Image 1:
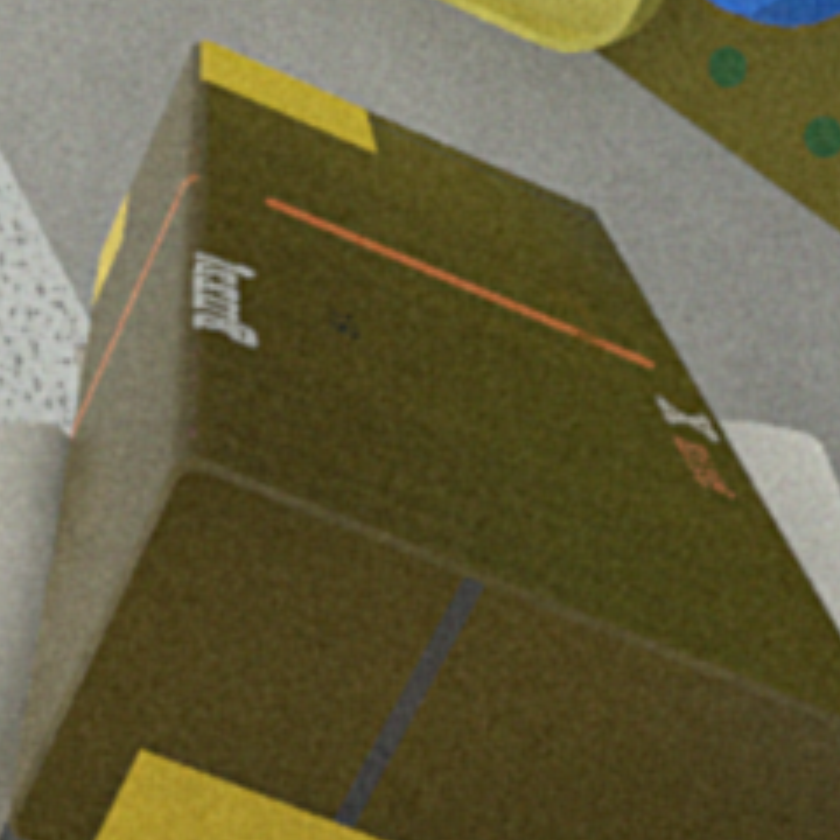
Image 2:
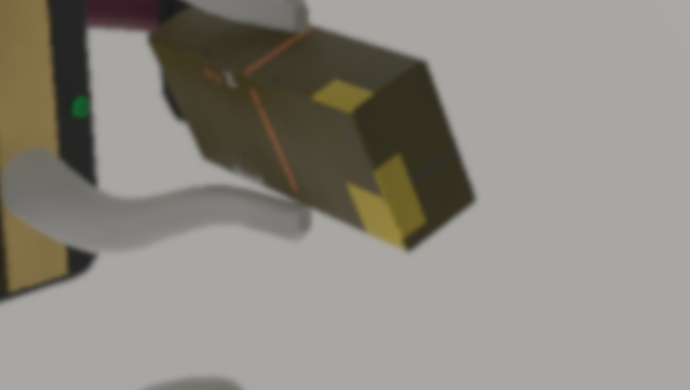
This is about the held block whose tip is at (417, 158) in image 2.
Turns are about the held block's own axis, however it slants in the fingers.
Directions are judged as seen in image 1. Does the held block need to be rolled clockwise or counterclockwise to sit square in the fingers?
Counterclockwise

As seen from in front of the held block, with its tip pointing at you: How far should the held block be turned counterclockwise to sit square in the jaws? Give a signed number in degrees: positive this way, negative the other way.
-24

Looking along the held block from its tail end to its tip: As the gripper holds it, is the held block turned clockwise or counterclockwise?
Clockwise

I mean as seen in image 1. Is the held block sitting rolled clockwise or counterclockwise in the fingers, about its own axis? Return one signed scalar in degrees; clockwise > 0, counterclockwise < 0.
24
